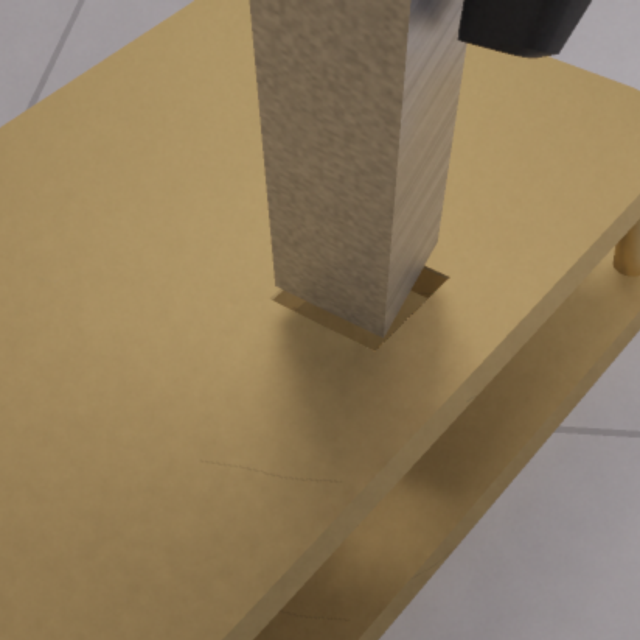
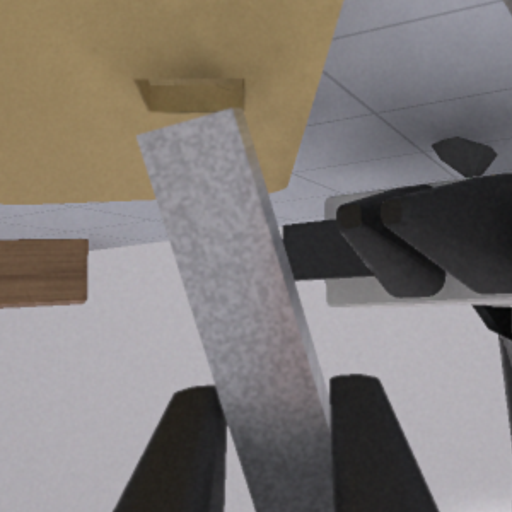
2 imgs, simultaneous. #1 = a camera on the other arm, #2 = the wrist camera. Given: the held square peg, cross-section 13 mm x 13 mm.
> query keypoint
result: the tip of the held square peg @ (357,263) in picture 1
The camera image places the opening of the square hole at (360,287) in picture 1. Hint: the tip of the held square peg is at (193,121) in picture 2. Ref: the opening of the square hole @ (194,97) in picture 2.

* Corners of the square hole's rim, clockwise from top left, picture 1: (271,298), (347,231), (447,277), (374,349)
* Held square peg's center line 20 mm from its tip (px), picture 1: (360,164)
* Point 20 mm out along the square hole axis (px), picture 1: (354,136)
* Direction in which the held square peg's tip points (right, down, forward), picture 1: [-0.05, 0.36, 0.93]
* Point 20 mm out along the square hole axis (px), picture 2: (196,237)
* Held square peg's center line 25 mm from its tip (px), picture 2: (244,287)
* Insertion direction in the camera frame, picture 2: [-0.07, -0.97, 0.22]
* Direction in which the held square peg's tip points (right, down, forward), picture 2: [-0.27, -0.96, -0.10]
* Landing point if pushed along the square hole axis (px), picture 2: (192,97)
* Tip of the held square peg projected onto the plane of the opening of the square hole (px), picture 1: (358,288)
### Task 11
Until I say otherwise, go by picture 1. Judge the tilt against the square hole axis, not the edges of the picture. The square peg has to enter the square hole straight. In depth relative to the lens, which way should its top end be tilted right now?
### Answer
Away from the lens
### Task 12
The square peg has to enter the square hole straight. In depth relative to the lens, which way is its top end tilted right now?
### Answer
Toward the lens
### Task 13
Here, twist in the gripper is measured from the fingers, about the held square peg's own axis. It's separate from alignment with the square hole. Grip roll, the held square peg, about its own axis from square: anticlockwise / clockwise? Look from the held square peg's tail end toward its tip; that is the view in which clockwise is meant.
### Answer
Clockwise
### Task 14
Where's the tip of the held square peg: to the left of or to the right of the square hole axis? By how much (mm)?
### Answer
0.2 mm left
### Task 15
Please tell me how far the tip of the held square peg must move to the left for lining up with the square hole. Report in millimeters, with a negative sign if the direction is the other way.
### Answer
-0.2
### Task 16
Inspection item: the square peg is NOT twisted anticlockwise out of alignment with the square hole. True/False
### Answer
False
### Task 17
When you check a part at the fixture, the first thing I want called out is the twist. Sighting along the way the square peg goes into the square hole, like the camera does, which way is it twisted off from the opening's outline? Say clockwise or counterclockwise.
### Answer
counterclockwise
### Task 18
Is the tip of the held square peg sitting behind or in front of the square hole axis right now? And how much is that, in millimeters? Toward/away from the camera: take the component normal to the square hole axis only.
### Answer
0.0 mm
